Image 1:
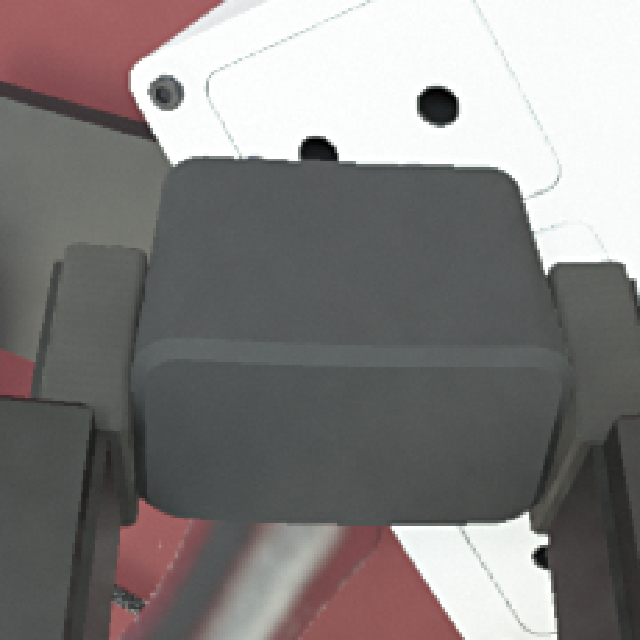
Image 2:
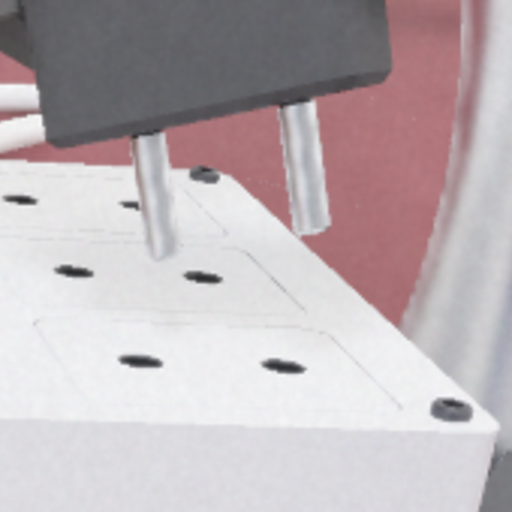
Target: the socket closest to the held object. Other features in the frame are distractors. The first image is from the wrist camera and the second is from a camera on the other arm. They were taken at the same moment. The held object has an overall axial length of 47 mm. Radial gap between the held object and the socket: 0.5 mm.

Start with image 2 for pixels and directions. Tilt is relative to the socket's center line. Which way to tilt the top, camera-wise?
Toward the camera.

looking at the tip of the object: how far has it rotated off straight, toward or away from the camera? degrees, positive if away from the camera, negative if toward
-12°

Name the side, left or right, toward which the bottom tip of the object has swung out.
right

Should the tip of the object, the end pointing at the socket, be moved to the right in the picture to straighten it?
No

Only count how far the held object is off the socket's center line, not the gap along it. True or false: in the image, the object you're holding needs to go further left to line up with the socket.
True

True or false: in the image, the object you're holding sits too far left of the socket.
False

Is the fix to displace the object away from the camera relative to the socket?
Yes

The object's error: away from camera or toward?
Toward the camera.
